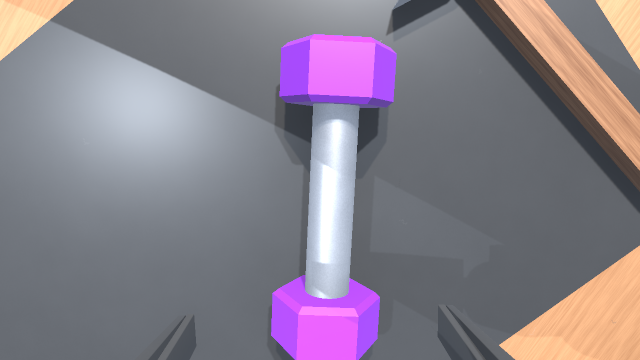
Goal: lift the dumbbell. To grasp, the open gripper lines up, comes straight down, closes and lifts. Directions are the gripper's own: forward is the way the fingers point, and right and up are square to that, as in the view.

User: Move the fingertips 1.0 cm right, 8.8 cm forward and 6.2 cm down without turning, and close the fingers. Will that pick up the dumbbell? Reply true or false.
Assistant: false

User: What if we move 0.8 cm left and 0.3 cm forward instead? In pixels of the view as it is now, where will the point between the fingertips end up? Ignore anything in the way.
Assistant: [292, 322]

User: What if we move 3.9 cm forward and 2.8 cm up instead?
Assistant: [314, 214]

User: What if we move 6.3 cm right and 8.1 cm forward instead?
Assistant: [438, 247]

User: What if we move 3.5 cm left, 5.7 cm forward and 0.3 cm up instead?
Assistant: [237, 264]

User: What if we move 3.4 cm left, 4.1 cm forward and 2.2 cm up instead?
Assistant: [230, 230]

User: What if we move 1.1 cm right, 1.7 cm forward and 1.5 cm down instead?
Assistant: [348, 340]

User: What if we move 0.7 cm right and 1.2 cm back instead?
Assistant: [341, 342]

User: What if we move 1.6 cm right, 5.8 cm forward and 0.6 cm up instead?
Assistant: [350, 252]
